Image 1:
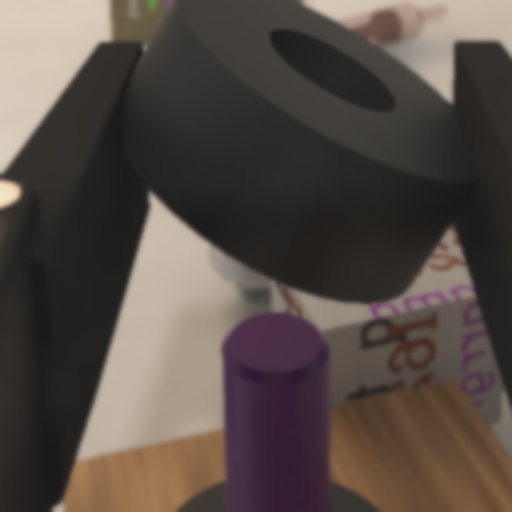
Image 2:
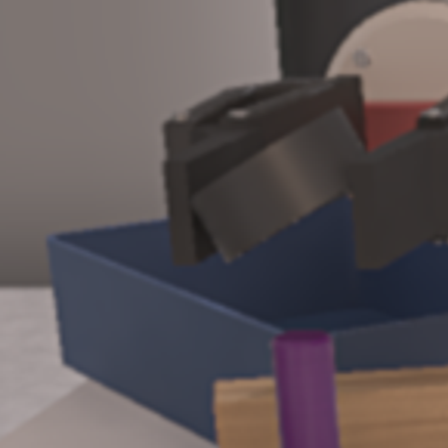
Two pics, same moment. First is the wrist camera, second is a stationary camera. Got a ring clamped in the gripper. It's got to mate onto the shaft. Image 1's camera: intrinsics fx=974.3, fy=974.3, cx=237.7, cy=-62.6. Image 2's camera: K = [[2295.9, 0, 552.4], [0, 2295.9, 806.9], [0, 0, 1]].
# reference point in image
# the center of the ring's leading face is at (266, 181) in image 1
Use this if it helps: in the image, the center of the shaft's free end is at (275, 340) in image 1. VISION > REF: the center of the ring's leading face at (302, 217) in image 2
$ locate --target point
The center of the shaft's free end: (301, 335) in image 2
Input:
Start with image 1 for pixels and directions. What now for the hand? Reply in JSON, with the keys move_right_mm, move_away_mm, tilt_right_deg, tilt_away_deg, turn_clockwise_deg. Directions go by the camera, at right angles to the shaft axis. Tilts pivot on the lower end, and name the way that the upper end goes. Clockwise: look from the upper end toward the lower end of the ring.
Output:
{"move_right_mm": 0.7, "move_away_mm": 5.5, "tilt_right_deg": -29, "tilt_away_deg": 0, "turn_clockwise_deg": 0}

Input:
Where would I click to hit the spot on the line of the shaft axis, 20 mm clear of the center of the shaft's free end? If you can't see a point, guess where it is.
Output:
(272, 202)

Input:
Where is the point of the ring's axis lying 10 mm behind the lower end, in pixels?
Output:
(307, 112)

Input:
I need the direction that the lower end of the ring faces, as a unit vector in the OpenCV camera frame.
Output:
[-0.46, 0.86, 0.23]

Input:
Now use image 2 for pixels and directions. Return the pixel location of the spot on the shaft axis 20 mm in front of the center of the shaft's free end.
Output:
(293, 248)

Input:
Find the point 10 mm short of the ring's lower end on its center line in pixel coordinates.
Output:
(278, 178)

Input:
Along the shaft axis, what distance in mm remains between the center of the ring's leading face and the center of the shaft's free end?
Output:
25.9 mm

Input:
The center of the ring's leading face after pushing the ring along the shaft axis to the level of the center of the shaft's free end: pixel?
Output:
(311, 330)

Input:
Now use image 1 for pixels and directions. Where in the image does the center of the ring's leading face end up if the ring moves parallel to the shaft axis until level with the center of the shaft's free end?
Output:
(270, 369)

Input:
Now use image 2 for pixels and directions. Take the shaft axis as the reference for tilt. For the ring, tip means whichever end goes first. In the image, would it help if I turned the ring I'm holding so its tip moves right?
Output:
No

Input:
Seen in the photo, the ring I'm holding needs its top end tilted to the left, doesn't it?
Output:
No

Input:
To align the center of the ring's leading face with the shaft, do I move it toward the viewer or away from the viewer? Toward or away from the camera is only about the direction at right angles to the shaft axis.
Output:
Toward

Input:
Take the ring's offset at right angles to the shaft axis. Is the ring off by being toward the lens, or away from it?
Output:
Away from the lens, 4.9 mm.

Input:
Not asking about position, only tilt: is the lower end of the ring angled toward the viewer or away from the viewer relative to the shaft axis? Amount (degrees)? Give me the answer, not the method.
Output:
10° toward

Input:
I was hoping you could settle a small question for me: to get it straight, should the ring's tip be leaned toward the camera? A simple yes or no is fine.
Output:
No
